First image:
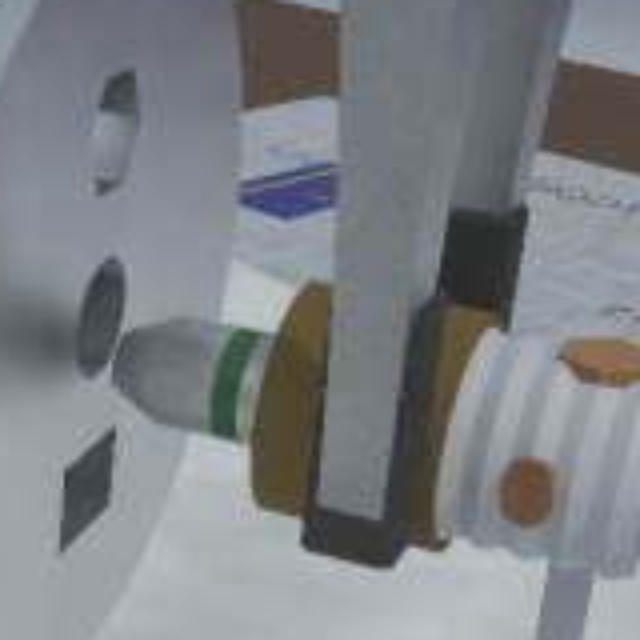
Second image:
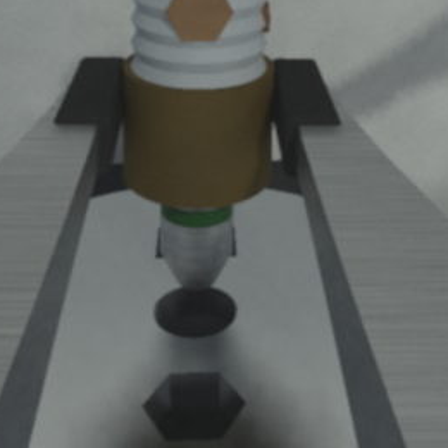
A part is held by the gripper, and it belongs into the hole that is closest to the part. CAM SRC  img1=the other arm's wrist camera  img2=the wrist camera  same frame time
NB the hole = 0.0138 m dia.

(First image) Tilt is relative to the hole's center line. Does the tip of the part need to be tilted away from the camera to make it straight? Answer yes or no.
no
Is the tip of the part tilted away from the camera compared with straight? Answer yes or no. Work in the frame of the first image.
yes
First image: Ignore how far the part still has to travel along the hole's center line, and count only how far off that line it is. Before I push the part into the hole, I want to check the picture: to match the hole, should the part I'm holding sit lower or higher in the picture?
higher
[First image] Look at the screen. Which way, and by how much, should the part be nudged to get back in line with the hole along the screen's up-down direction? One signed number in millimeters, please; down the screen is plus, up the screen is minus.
-3.9 mm
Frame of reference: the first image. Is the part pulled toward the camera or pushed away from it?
pushed
